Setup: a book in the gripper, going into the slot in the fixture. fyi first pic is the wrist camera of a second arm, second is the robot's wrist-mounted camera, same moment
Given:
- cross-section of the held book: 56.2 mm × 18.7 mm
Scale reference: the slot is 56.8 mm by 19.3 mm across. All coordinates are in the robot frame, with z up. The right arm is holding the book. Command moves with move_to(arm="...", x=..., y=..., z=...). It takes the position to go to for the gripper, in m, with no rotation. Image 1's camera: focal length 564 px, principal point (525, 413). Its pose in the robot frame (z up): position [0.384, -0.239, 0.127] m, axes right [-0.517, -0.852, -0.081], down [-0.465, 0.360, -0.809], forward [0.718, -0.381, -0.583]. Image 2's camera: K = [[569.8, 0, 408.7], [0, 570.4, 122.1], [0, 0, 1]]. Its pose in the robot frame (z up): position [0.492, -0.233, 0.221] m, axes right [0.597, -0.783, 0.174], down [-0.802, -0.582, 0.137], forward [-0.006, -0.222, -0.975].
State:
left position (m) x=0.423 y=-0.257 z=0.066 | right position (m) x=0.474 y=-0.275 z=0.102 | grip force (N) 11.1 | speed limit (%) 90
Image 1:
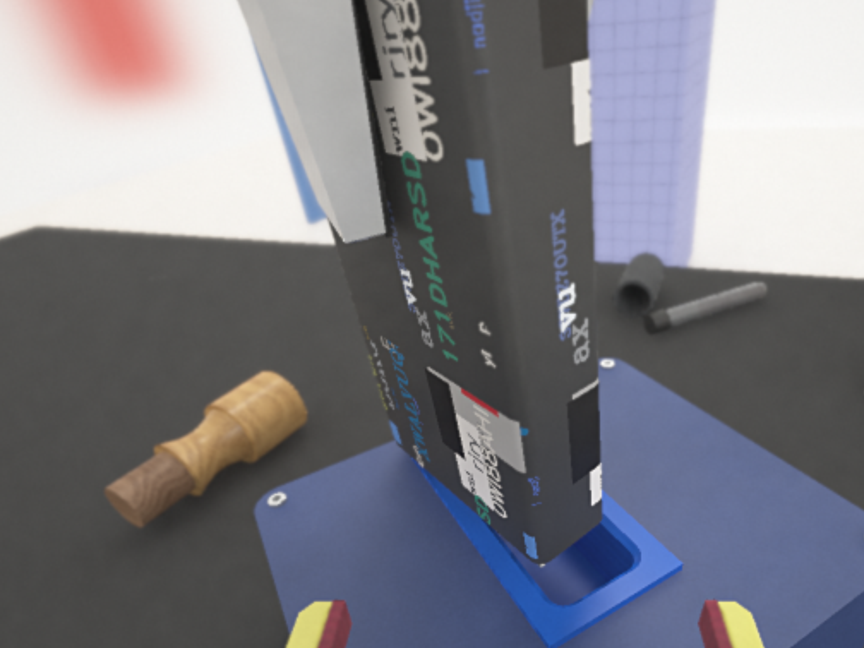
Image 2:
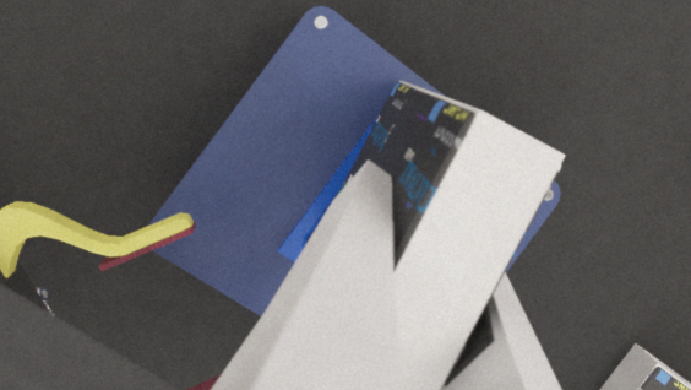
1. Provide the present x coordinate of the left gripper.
0.423 m
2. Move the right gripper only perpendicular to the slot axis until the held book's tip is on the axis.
move_to(arm="right", x=0.466, y=-0.279, z=0.102)
